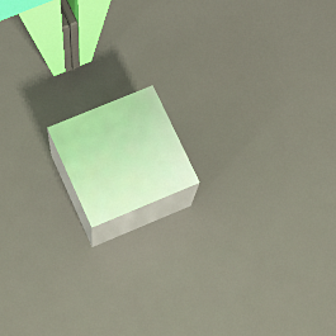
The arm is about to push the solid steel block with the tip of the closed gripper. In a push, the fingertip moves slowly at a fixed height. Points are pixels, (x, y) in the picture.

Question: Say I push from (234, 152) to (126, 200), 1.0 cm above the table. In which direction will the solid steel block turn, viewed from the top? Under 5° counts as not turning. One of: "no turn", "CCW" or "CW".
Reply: CW
